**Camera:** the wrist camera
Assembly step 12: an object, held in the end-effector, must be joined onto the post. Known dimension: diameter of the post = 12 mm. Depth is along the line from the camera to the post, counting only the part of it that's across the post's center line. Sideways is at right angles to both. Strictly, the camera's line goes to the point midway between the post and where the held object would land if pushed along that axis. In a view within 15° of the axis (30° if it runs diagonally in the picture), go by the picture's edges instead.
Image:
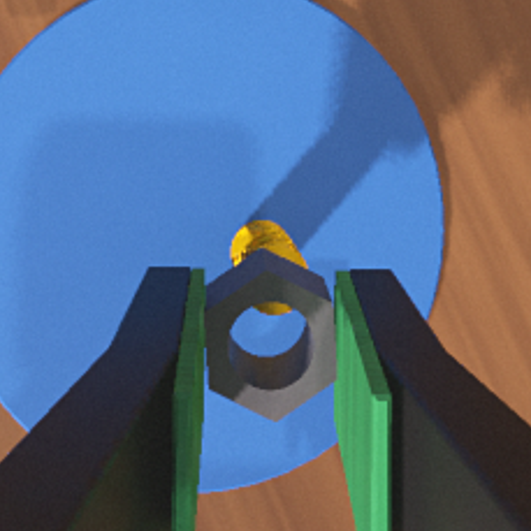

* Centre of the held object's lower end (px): (266, 315)
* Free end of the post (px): (275, 279)
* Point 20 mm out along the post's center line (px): (295, 320)
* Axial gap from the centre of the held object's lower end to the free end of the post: 3.7 mm
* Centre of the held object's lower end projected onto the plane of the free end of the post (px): (263, 308)
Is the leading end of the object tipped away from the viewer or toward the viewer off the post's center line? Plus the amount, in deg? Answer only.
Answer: Toward, 4 degrees
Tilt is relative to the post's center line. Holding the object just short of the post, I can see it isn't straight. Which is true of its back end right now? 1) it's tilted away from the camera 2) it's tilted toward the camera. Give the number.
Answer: 1
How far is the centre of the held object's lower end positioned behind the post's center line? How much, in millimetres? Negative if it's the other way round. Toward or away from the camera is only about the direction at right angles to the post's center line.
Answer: 3.2
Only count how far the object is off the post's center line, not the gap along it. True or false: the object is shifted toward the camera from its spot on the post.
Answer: False
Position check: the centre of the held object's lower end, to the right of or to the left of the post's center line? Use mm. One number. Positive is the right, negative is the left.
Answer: -3.7
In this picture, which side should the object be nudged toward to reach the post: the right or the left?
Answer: It should be nudged toward the right.
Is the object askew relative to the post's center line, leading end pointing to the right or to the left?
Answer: Right
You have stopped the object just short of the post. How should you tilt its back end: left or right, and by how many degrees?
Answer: Right, 6°
